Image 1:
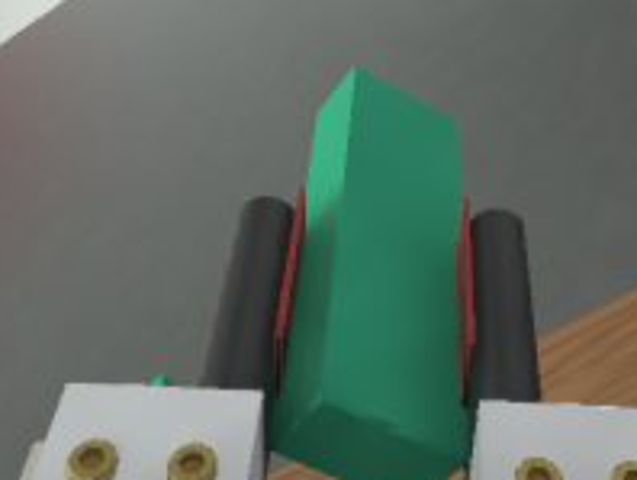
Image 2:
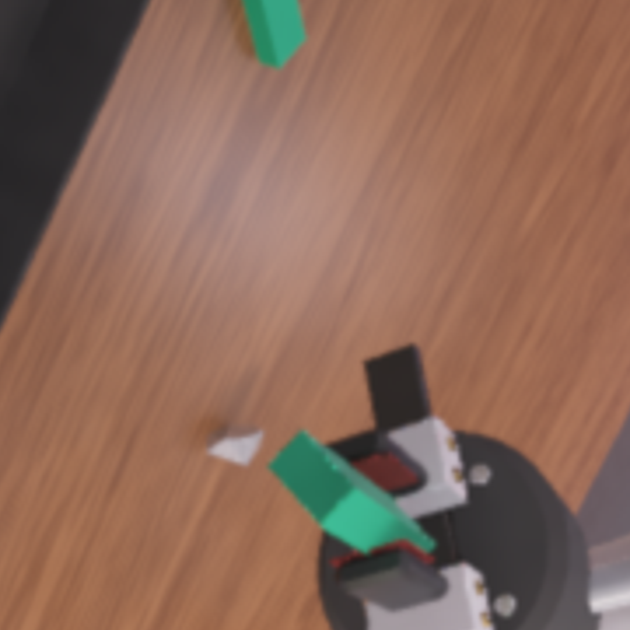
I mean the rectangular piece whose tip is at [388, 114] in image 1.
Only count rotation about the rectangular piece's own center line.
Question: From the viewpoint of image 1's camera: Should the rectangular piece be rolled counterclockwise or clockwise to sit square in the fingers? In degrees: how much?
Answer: Counterclockwise, 31 degrees

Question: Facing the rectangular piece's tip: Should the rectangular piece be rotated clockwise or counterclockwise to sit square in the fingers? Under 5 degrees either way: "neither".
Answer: Clockwise
